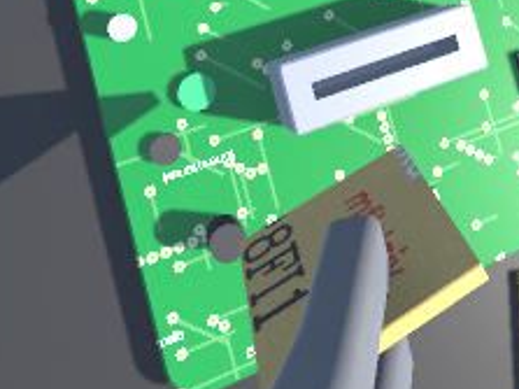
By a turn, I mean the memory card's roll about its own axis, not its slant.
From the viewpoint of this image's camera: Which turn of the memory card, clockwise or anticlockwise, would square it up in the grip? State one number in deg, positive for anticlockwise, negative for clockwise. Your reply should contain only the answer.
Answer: -13

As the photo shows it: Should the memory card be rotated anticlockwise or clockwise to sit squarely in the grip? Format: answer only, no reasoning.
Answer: Clockwise

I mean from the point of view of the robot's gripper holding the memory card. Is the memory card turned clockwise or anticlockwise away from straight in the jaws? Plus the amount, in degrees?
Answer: 13 deg anticlockwise
